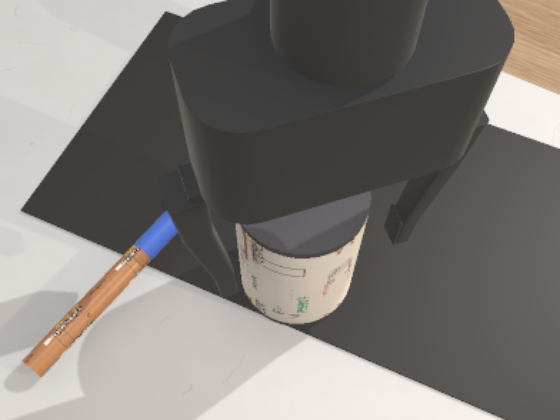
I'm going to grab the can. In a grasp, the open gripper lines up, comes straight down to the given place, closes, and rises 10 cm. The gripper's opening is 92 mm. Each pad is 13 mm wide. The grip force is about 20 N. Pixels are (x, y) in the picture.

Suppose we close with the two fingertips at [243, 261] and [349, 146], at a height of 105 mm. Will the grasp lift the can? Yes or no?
Yes
